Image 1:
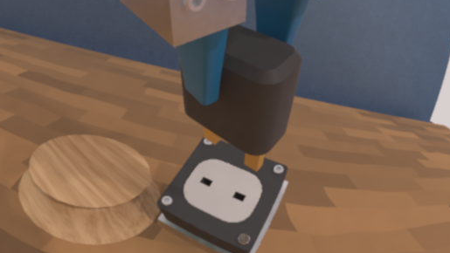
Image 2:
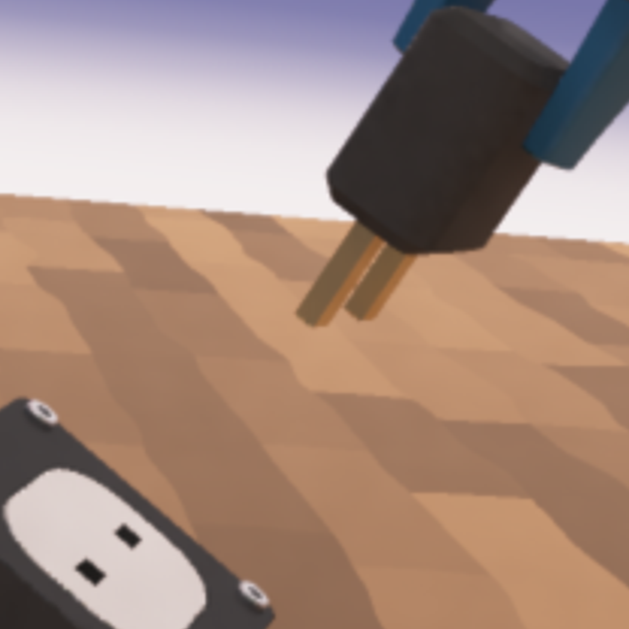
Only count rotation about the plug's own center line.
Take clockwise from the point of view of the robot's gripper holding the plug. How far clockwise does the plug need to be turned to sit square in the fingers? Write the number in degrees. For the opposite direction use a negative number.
12

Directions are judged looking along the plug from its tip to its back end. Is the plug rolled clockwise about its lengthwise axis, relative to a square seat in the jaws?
yes

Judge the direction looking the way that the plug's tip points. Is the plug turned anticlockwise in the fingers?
yes

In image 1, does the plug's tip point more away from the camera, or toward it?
away
